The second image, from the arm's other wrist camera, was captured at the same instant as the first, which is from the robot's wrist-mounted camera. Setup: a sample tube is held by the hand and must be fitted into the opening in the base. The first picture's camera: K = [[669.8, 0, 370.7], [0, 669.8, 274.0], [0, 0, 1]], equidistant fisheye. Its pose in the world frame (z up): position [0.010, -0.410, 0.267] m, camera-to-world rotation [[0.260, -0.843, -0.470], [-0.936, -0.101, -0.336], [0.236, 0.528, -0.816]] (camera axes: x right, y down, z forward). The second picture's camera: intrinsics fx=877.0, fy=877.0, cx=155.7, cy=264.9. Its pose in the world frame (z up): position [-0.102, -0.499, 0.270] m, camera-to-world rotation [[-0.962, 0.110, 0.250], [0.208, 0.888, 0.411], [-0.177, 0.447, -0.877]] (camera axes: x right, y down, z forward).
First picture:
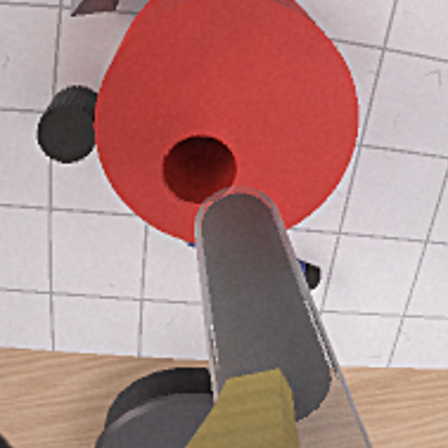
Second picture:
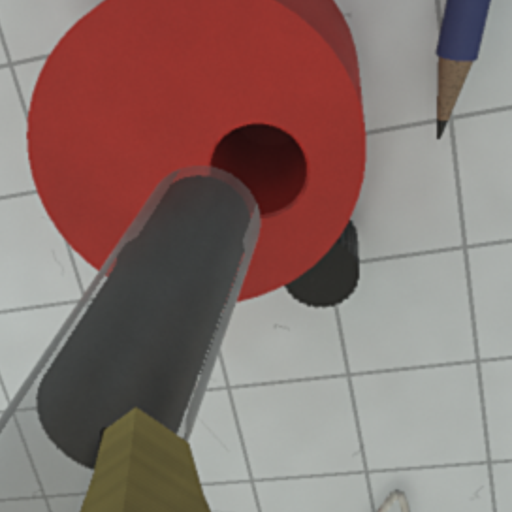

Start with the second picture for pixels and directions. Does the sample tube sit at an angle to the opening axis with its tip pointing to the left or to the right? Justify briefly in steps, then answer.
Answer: Tip at (204, 218)
50 mm back along its center line: (139, 347)
If it were straight, that would be at (160, 353)
The difference has a component of 22.0 px to the left
At about 6.71 px/mm, that's 22.0 / 6.71 = 3.3 mm
Its rear end leans asin(3.3 / 50) = 4° that way, so its tip points to the right
Answer: Right
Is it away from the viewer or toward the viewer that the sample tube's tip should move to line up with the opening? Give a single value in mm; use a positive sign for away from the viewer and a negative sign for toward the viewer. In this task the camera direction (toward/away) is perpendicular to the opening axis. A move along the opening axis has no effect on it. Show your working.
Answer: The second picture: tip at (204, 218), opening at (257, 171)
The first picture: tip at (237, 225), opening at (200, 171)
Let g be the gap along the axis, d the offset away from the second picture's camera, and s the offset to the right in the second picture
s ≈ -8.8 mm
In the second picture it looks 11.2 mm out along the axis: 0.36 g + 0.93 d + 0.05 s = 11.2
In the first picture it looks 14.4 mm out along the axis: 0.39 g - 0.51 d + 0.76 s = 14.4
Solving: g = 46.8 mm, d = -5.6 mm
Answer: 5.6
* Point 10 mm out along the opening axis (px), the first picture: (200, 184)
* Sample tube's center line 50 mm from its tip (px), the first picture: (263, 330)
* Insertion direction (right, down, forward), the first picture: [-0.24, -0.53, 0.82]
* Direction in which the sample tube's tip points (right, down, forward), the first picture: [-0.27, -0.48, 0.84]
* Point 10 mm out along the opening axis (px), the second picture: (254, 186)
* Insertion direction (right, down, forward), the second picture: [0.18, -0.45, 0.88]
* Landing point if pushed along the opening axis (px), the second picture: (228, 142)
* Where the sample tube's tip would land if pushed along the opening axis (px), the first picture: (228, 158)
